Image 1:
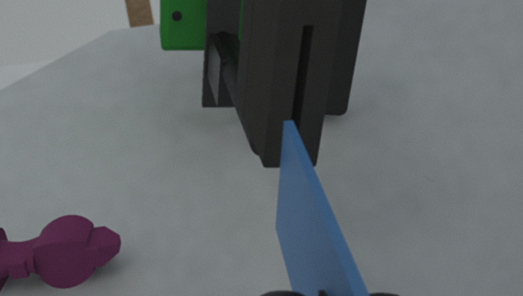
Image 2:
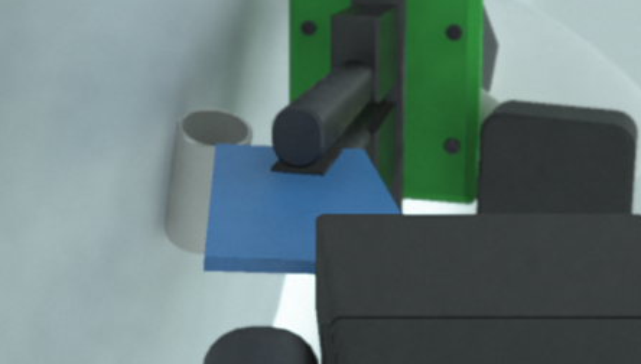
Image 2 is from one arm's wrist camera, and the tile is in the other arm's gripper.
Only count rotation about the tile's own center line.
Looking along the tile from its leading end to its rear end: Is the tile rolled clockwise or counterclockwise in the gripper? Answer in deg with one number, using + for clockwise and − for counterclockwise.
3
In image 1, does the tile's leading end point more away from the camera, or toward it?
away
